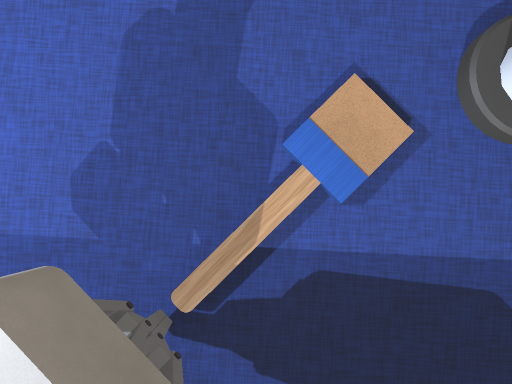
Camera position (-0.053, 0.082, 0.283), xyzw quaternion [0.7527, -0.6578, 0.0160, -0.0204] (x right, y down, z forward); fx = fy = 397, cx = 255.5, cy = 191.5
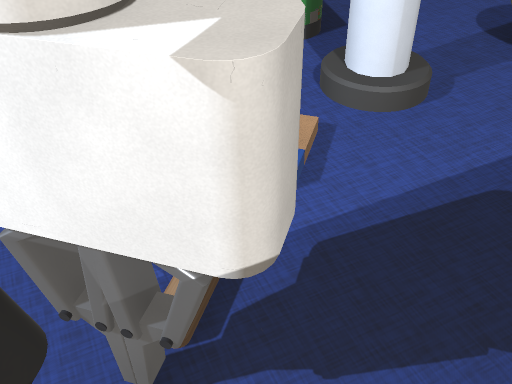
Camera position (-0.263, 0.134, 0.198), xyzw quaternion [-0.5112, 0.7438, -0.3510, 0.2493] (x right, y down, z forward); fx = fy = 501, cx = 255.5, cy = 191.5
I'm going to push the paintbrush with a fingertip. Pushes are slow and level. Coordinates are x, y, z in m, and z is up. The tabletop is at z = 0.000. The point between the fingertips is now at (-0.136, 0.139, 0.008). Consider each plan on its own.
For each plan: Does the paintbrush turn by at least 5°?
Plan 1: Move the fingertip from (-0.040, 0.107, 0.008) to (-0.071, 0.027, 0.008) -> Yes
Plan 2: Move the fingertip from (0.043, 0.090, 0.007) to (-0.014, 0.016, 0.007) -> Yes
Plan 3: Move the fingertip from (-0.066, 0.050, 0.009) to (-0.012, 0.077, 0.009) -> Yes
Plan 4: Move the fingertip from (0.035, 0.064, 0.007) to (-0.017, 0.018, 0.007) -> Yes
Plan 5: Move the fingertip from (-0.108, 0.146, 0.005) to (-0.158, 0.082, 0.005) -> Yes
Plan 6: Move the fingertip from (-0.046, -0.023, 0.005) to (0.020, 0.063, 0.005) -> Yes
